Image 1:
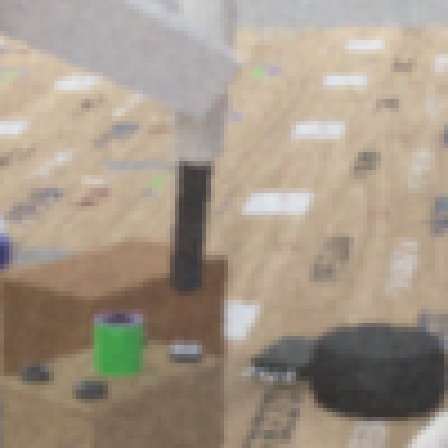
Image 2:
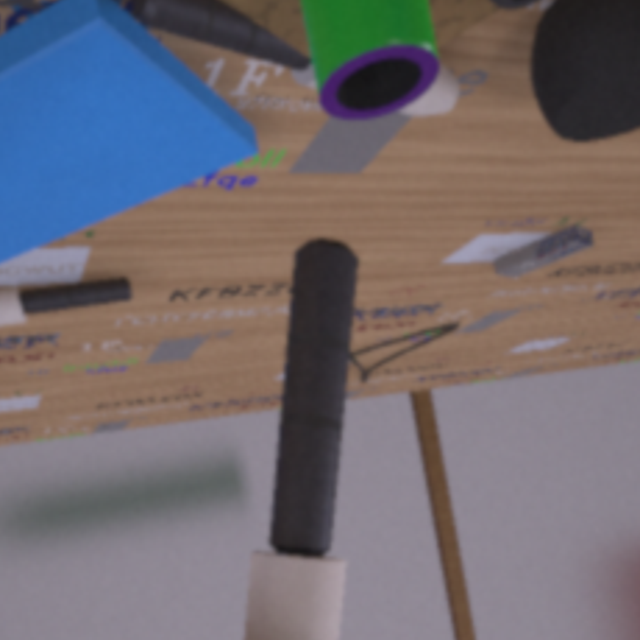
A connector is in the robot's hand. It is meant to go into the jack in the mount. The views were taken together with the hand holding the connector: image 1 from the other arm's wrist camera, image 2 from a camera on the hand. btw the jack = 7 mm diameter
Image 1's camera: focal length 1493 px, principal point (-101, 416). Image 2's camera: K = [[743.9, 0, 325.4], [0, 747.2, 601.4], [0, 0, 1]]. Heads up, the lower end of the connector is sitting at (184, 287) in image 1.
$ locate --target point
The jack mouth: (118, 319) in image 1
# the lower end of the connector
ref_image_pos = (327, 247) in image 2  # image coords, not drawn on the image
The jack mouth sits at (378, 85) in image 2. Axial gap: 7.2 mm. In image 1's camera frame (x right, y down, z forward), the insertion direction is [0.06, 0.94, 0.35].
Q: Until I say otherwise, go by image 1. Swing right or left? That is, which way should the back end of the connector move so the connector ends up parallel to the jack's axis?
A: Left
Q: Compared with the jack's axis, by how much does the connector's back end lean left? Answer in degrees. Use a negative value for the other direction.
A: -3
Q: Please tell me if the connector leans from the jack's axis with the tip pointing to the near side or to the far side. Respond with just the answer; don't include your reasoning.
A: Far side
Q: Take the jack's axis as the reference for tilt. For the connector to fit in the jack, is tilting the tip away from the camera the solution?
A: No
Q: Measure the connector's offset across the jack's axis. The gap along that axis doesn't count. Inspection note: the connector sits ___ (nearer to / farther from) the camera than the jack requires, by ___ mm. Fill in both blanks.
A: Nearer to, 2 mm
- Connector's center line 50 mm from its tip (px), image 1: (205, 49)
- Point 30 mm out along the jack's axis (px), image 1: (117, 172)
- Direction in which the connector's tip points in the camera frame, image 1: [0.04, 0.79, 0.61]
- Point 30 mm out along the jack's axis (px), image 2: (446, 460)
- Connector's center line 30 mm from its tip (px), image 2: (299, 555)
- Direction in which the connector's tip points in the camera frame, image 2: [0.10, -0.99, -0.10]
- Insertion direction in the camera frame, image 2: [-0.20, -0.97, -0.11]
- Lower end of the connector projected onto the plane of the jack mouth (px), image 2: (312, 169)
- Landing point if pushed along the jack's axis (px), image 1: (184, 322)
